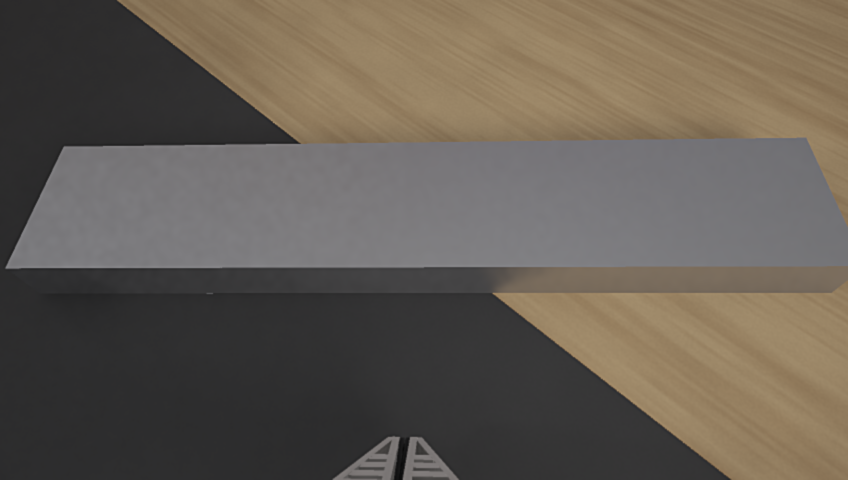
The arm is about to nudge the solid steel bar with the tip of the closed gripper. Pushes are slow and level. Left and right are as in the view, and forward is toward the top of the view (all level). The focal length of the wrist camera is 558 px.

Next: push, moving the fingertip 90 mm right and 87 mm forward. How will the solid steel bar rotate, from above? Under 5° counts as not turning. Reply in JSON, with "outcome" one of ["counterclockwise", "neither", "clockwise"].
{"outcome": "counterclockwise"}
